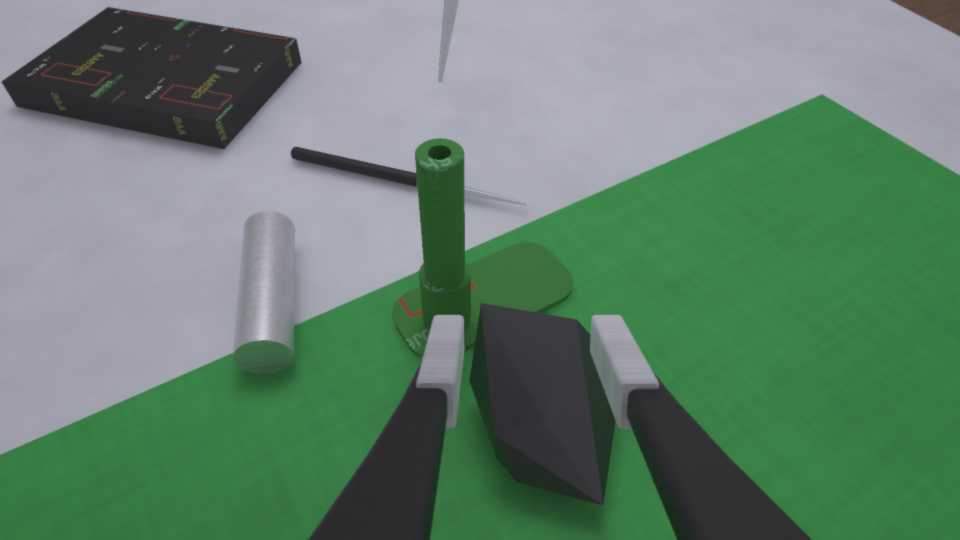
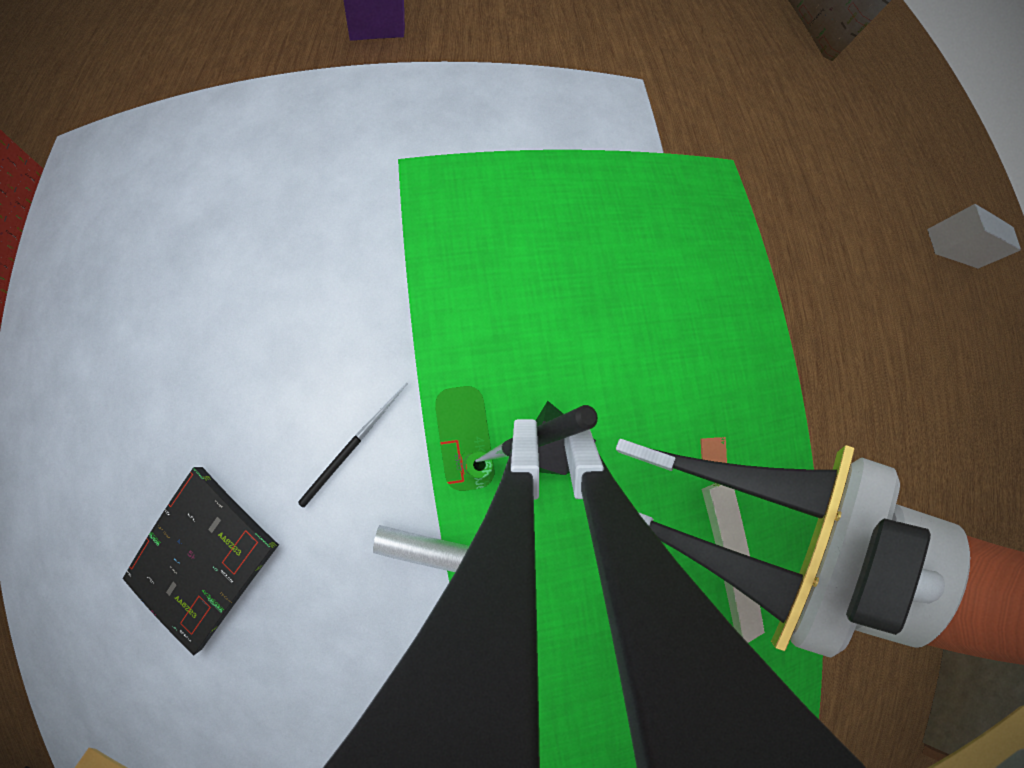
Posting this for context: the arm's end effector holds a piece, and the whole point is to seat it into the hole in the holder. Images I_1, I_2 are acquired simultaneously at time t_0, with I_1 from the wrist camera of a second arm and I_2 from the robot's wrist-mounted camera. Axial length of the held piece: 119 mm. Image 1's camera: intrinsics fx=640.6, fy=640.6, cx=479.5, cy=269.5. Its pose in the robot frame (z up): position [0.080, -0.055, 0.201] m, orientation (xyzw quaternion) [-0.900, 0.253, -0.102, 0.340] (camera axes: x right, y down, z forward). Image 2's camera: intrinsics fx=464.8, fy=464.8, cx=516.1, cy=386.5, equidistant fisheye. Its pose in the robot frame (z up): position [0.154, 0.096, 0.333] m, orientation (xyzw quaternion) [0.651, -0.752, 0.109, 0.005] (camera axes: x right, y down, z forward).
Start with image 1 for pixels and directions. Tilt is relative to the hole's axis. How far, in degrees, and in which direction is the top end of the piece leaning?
8° to the right

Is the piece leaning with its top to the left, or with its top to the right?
Top to the right

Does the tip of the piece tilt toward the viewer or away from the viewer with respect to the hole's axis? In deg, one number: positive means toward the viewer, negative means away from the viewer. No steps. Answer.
-8

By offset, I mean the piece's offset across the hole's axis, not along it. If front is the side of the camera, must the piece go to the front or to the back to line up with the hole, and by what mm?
To the front, 3.4 mm.

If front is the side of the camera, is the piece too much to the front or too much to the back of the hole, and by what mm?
Too much to the back, 3.4 mm.

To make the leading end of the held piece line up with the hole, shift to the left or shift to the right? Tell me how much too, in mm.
1.0 mm left
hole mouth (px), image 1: (439, 152)
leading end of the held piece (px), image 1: (440, 80)
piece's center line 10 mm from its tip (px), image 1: (444, 50)
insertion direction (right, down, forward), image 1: [-0.01, 0.66, 0.75]
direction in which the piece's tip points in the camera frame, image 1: [-0.16, 0.56, 0.81]
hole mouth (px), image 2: (479, 464)
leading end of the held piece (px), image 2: (476, 460)
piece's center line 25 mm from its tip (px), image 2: (490, 455)
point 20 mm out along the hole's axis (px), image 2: (482, 465)
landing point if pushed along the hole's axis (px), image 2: (474, 460)
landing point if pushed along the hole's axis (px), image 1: (442, 145)

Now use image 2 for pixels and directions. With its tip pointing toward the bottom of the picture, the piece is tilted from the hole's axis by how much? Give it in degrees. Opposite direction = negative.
5

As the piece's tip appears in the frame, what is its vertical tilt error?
Tip tilted down
